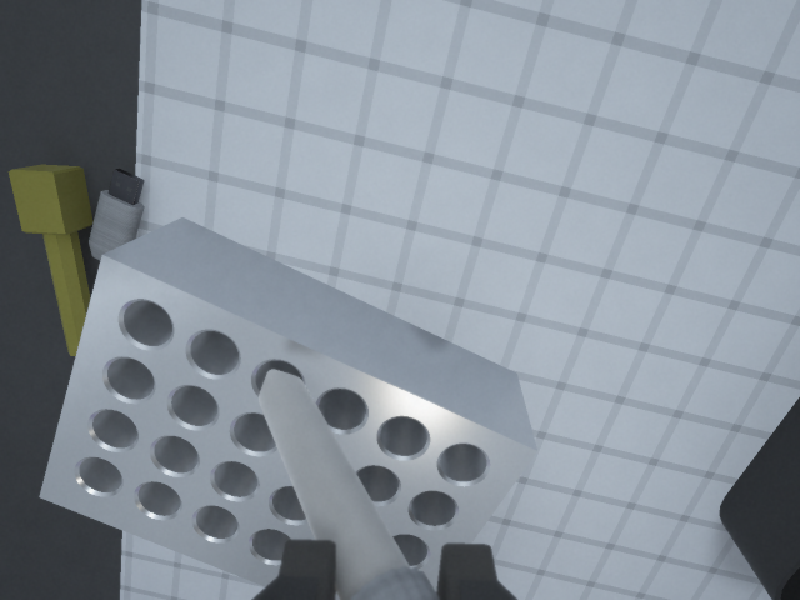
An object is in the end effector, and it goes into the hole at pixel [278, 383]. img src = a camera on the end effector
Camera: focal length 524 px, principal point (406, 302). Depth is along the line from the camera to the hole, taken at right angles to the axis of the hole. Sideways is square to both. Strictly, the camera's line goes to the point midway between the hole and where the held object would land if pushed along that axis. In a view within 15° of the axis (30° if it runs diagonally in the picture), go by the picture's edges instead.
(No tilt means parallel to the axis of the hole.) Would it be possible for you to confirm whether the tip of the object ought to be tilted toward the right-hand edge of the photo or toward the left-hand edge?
It ought to be tilted toward the right-hand edge.
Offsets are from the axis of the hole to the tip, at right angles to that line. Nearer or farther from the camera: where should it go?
farther
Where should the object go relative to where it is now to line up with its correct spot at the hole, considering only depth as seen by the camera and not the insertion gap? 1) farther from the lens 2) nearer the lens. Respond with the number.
1
